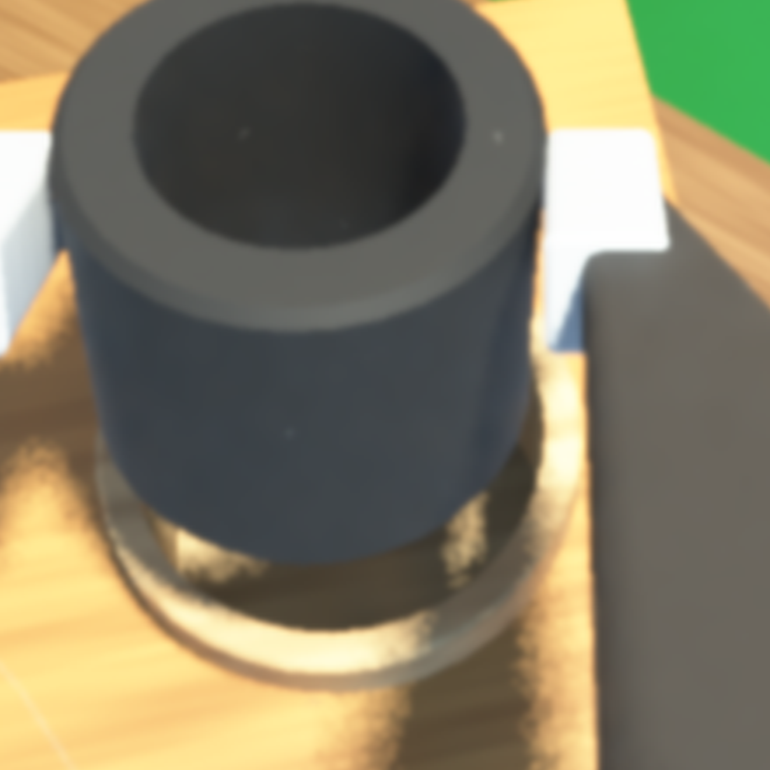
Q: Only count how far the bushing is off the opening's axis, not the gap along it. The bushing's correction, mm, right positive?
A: 1 mm
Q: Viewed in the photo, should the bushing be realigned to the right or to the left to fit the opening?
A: Right
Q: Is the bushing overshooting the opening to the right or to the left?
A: left
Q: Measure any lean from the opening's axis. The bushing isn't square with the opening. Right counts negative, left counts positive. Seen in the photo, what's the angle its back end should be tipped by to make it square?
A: 6°
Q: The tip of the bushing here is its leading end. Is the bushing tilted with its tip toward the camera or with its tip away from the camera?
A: It's tilted 9° with its tip toward the camera.
